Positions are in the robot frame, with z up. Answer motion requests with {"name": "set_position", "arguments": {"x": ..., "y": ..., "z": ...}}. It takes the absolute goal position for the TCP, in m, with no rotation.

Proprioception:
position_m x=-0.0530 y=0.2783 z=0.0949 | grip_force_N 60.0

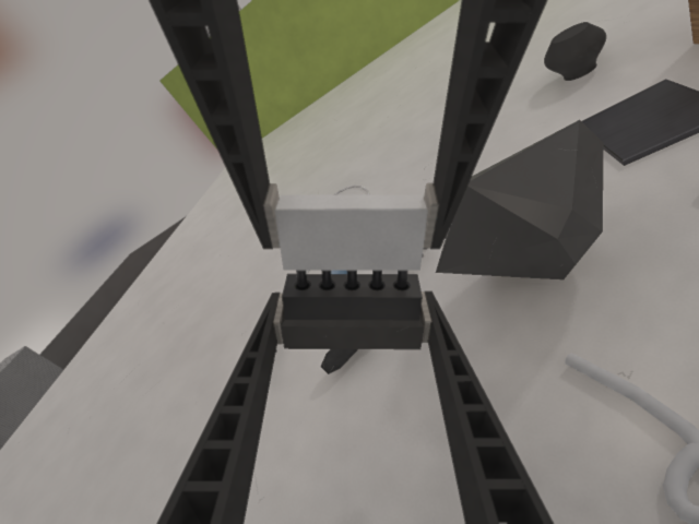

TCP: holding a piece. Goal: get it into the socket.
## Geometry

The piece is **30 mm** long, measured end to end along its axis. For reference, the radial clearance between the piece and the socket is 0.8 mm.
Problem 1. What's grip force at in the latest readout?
60.0 N
